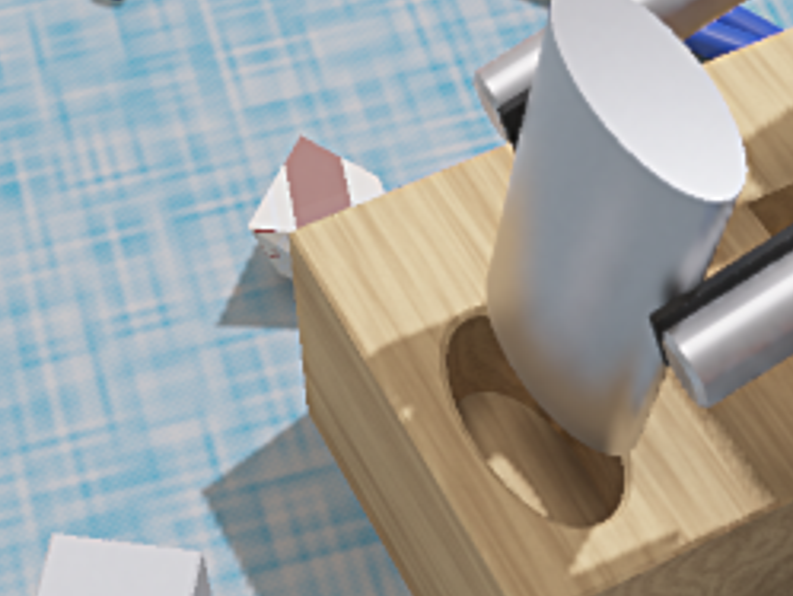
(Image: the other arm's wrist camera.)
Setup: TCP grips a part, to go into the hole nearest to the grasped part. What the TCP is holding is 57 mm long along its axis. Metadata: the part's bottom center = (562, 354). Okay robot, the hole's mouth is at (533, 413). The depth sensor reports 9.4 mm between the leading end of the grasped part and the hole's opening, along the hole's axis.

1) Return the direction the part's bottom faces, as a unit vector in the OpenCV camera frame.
[-0.09, 0.50, 0.86]
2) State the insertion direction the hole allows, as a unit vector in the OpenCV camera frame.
[0.02, 0.55, 0.83]
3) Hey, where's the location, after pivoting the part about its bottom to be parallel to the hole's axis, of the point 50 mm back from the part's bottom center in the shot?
(583, 106)
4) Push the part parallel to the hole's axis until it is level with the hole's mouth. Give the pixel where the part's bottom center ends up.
(558, 393)
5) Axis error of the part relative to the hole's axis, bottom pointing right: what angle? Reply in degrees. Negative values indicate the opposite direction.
-6.6
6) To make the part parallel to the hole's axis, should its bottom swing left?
no
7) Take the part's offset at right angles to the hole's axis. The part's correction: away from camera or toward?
Toward the camera.
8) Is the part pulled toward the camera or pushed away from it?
pushed
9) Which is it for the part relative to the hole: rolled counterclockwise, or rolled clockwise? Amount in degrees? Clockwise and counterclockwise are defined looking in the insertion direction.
counterclockwise, 2.6°
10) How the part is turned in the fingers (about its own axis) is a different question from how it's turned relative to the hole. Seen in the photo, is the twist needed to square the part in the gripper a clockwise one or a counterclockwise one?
It's a clockwise twist.
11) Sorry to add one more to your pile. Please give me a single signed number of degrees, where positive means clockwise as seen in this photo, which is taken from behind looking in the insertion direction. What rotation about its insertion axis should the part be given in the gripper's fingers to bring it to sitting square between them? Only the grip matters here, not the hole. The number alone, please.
1.9
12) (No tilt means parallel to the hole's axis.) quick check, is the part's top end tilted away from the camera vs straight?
no
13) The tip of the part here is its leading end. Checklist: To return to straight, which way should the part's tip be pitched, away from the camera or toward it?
The tip should be pitched 2.6° toward the camera.
